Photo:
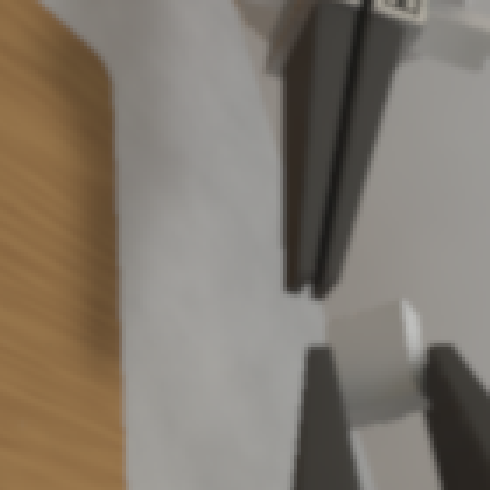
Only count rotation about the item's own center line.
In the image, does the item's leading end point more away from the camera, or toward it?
Away
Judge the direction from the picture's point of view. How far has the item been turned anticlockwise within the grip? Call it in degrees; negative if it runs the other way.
31
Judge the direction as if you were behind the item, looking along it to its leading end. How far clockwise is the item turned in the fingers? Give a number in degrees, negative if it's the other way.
-31
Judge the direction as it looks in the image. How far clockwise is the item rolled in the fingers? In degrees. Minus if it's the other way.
-31
